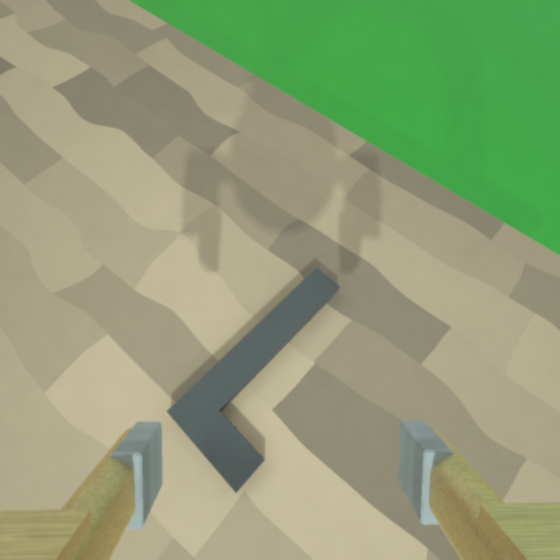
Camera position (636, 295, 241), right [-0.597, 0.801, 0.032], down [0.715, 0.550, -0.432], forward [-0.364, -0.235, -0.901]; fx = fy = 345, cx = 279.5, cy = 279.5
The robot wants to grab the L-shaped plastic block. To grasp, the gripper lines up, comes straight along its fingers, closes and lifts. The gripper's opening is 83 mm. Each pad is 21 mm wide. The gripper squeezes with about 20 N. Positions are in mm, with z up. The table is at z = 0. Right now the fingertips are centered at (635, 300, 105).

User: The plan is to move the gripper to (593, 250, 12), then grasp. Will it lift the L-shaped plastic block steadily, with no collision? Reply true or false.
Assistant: false

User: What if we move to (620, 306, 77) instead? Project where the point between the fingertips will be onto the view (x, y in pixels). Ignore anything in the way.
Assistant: (309, 429)

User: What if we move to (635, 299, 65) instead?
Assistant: (276, 449)
